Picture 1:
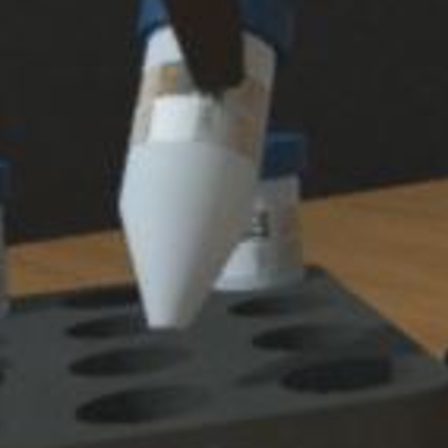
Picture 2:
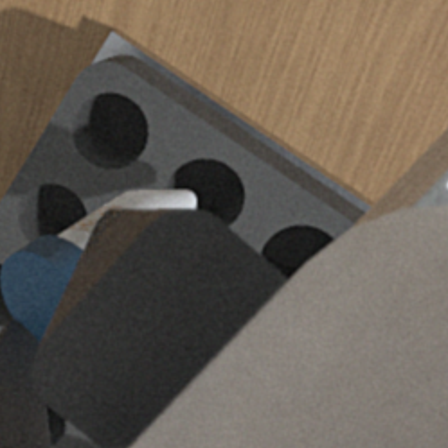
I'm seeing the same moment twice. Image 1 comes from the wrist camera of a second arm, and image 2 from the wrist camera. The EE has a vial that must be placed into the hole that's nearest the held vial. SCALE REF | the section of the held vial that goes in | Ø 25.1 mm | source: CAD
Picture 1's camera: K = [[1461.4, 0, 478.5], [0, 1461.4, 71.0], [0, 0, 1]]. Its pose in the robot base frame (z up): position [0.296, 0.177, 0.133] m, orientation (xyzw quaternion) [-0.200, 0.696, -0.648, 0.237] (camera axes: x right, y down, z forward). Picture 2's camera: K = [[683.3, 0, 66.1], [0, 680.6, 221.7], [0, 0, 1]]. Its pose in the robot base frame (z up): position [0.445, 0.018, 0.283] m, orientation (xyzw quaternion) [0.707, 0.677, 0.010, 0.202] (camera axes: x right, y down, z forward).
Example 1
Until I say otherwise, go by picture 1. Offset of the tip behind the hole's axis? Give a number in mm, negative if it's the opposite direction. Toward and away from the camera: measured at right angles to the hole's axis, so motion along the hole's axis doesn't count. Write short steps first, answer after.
Picture 1: tip at [167, 330], hole at [145, 404]
Picture 2: tip at [187, 199], hole at [204, 196]
Let g be the gap along the axis, d the offset away from picture 1's camera, and s the offset to the right in picture 1
s ≈ 4.9 mm
In picture 1 it looks 12.7 mm out along the axis: 0.97 g + 0.25 d = 12.7
In picture 2 it looks 2.1 mm out along the axis: 0.27 g + 0.88 d - 0.4 s = 2.1
Solving: g = 12.9 mm, d = 0.6 mm
=> +0.6

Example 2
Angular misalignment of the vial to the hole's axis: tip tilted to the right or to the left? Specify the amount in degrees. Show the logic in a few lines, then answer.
Tip at [167, 330]
30 mm back along its center line: [192, 177]
If it were straight, that would be at [154, 168]
The difference has a component of 38.4 px to the right
At about 5.44 px/mm, that's 38.4 / 5.44 = 7.1 mm
Its rear end leans asin(7.1 / 30) = 14° that way, so its tip points to the left
=> Left, 14°

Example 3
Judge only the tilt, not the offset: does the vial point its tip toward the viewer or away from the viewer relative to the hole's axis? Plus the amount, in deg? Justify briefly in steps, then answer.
If it were straight, the vial would be seen about 78° from end-on
It's seen about 104° from end-on
Its rear end leans 104 - 78 = 26° away from the viewer, so its tip points toward the viewer
=> Toward, 26°
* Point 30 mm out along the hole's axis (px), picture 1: [132, 242]
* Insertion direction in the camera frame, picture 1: [0.07, 1.00, 0.05]
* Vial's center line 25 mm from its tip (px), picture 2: [140, 233]
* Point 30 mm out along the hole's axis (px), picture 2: [196, 224]
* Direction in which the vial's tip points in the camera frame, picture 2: [0.65, -0.42, 0.64]
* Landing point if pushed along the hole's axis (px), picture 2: [191, 188]
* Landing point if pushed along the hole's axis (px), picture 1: [173, 399]
